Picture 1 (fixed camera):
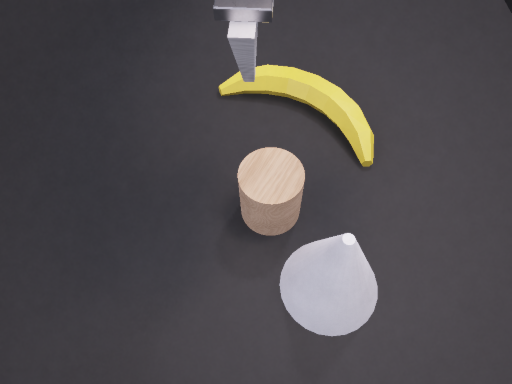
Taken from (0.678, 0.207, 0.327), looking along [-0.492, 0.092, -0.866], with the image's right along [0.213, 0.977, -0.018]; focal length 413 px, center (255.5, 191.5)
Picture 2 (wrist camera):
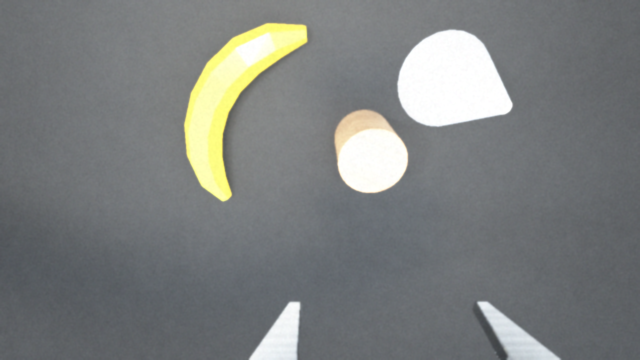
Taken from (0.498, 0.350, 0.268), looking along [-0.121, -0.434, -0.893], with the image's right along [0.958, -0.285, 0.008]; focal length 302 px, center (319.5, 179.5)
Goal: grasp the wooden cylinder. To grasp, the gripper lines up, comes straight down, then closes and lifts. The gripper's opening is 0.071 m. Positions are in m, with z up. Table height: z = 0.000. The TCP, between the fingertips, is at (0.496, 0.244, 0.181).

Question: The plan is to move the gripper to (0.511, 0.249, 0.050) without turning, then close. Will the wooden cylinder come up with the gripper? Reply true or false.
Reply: true

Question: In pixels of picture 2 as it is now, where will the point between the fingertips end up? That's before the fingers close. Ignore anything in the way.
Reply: (369, 159)
